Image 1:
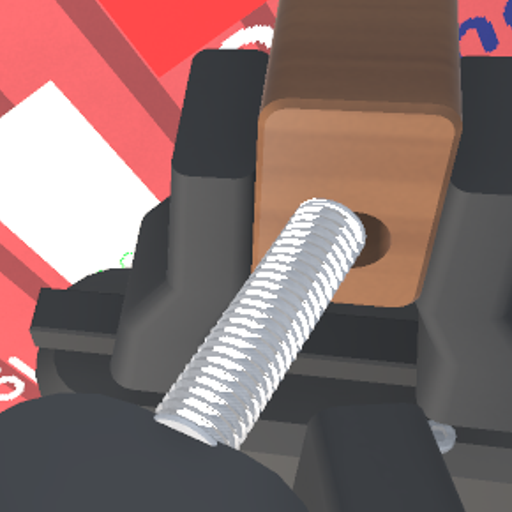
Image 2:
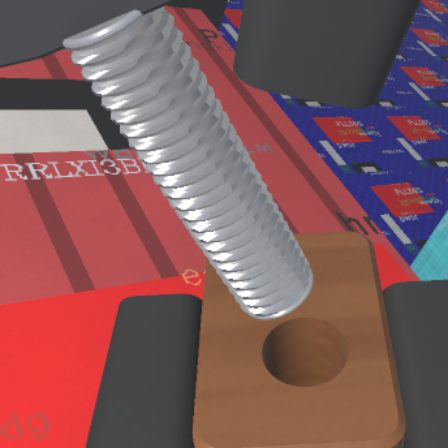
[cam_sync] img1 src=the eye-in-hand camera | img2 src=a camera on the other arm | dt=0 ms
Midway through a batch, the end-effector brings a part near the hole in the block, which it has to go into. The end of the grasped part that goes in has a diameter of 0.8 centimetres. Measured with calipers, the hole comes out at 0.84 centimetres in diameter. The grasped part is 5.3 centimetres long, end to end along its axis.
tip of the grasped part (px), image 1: (330, 228)
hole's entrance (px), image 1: (350, 240)
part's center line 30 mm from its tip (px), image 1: (188, 442)
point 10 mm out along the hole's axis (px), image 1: (345, 309)
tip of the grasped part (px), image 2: (277, 289)
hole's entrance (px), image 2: (305, 350)
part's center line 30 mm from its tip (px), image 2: (110, 19)
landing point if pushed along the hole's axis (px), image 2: (279, 313)
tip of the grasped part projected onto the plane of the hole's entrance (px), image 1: (332, 204)
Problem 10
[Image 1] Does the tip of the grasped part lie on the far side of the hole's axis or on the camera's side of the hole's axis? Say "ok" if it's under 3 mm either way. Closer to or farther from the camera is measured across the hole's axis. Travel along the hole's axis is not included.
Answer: camera's side
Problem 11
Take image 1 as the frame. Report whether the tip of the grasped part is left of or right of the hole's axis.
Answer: left
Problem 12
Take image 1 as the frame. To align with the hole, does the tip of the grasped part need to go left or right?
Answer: right
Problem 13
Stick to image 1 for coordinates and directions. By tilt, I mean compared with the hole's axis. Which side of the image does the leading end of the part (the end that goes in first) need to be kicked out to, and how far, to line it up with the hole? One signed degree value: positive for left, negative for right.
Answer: 20.0°
